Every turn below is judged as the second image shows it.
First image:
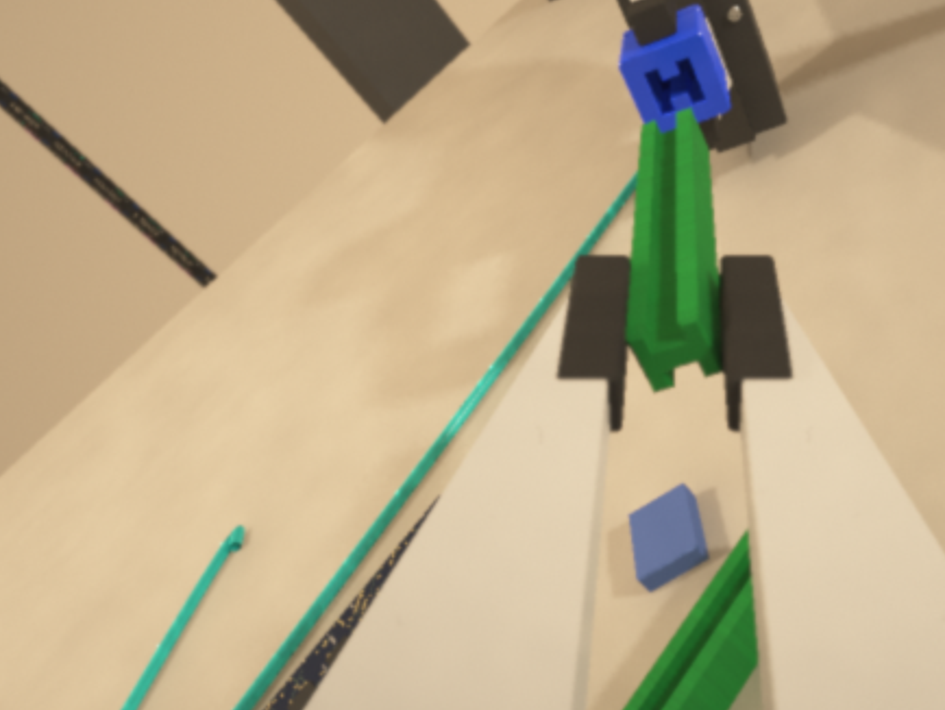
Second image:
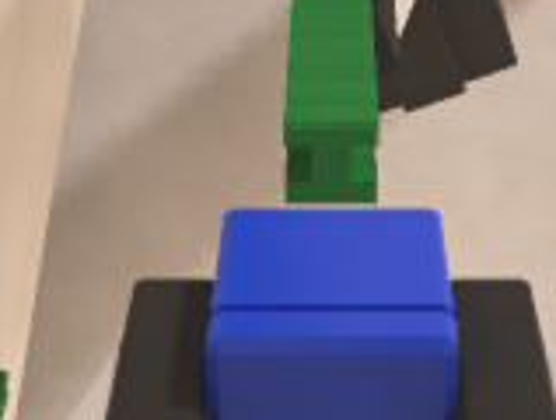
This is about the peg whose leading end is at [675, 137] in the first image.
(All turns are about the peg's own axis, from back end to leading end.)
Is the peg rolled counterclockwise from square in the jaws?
No
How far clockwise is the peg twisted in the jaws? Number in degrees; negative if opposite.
22
